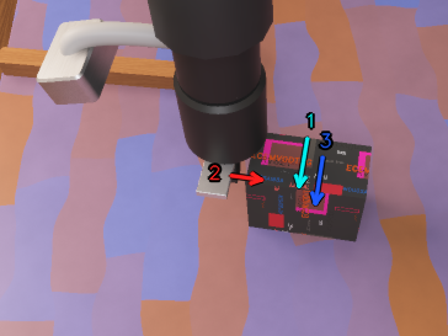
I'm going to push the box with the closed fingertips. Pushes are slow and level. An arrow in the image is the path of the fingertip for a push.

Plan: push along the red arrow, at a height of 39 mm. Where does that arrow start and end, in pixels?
From (231, 175) to (261, 179)

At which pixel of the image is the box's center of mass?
(307, 188)

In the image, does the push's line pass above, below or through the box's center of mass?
Through it

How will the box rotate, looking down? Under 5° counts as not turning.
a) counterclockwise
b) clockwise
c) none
c
